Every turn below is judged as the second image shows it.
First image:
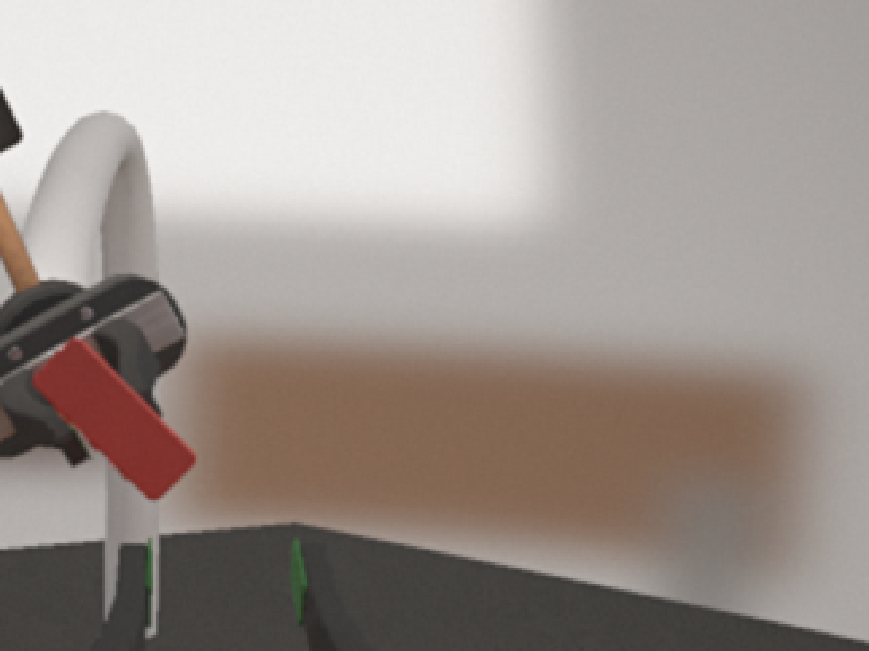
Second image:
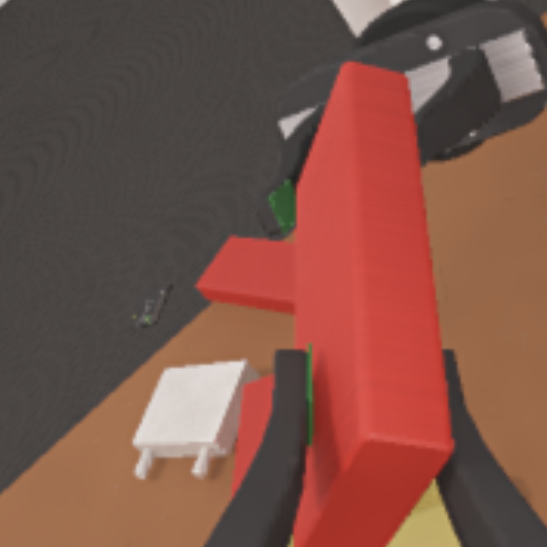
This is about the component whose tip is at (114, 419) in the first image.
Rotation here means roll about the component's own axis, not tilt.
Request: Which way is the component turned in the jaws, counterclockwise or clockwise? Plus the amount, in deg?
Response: 15 deg clockwise
